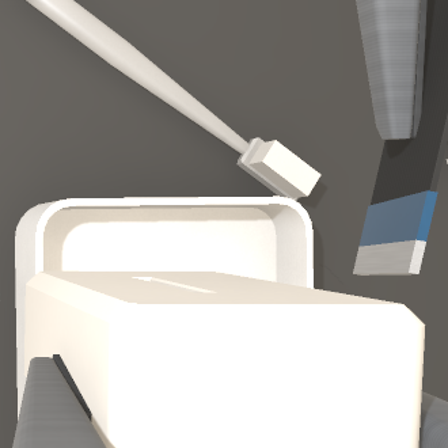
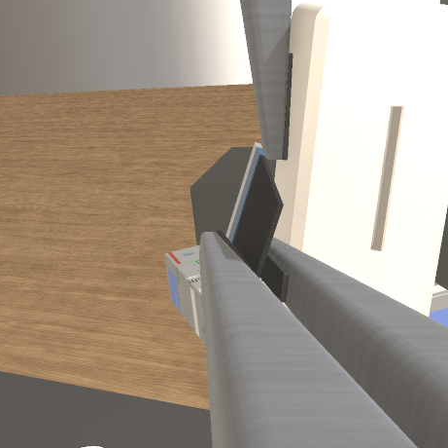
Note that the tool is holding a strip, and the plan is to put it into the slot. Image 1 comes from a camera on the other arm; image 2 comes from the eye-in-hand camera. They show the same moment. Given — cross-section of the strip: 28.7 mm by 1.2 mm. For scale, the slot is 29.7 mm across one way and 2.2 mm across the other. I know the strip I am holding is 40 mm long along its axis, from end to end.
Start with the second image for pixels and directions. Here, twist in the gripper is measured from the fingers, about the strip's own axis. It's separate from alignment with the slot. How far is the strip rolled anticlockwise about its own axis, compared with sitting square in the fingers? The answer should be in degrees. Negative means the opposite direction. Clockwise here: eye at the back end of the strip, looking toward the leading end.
-10
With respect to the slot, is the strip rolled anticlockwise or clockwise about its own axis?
Clockwise
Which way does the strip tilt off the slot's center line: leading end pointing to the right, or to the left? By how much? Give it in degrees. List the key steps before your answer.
Leading end at (236, 211)
20 mm back along its center line: (243, 245)
If it were straight, that would be at (265, 244)
The difference has a component of 21.3 px to the left
At about 5.64 px/mm, that's 21.3 / 5.64 = 3.8 mm
Its back end leans asin(3.8 / 20) = 11° that way, so its leading end points to the right
=> 11° right
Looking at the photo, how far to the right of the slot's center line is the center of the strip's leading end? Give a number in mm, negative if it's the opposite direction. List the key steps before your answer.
Leading end at (236, 211), slot at (386, 181)
Gap along the axis ≈ 1.0 mm
Pushed straight in, it lands at (235, 209)
Its miss has a component of 148.4 px to the left
Scale that way ≈ 4.96 px/mm
Offset = 148.4 / 4.96 = 29.9 mm
=> -29.9
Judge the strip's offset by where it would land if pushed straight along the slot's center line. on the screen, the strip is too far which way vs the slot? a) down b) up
a
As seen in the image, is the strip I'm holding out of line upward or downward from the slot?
downward
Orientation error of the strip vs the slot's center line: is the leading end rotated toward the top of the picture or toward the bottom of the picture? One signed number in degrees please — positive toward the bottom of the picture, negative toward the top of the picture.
-1
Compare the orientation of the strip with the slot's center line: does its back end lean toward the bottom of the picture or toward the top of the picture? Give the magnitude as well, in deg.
1° down
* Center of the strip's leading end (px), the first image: (382, 274)
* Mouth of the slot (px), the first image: (170, 284)
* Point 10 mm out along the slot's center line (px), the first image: (172, 205)
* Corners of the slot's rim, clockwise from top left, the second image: (391, 106), (402, 107), (381, 251), (370, 251)
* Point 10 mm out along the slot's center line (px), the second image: (409, 194)
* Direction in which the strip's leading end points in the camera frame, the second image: [0.17, -0.31, 0.94]
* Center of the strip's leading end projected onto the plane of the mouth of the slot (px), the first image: (382, 281)
